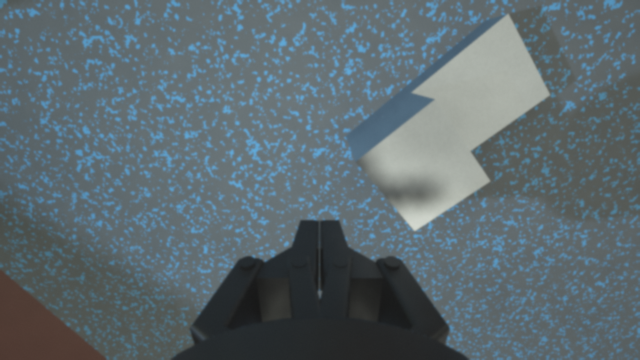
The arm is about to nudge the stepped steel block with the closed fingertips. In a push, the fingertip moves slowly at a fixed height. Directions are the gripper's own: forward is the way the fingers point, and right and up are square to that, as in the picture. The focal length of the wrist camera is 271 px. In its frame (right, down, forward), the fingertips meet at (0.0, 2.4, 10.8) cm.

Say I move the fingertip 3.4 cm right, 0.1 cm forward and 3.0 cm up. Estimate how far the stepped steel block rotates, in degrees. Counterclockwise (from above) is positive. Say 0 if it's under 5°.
0

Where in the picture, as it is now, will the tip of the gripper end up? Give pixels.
(415, 171)

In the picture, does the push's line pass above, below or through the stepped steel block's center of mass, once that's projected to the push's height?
Through it

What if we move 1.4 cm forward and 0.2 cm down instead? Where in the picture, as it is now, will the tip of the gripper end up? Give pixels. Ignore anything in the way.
(319, 224)

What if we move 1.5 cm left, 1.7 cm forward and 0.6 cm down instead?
(288, 228)
